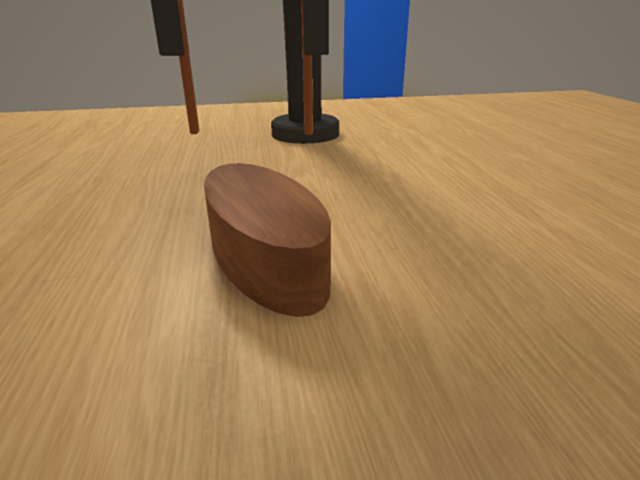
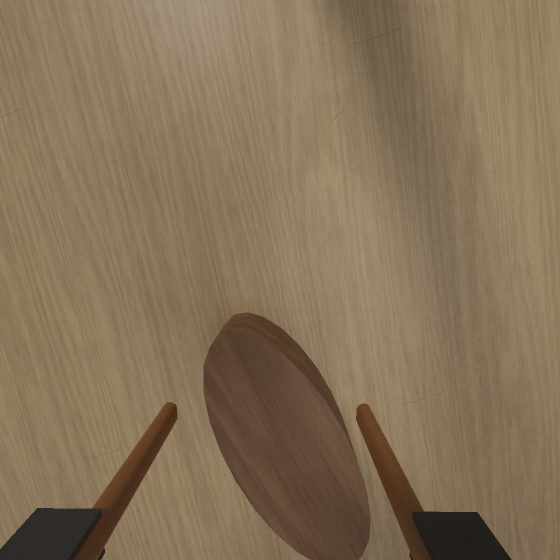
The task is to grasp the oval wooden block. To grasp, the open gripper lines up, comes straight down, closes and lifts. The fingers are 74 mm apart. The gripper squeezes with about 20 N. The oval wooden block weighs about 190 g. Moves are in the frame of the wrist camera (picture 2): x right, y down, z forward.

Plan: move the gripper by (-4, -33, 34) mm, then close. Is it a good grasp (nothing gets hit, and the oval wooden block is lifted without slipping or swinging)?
No.

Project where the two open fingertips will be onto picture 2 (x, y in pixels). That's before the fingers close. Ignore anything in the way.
(191, 321) and (331, 322)

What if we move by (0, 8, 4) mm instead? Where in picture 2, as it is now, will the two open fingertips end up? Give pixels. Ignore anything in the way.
(180, 425) and (352, 426)

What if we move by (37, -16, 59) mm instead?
(271, 343) and (392, 344)
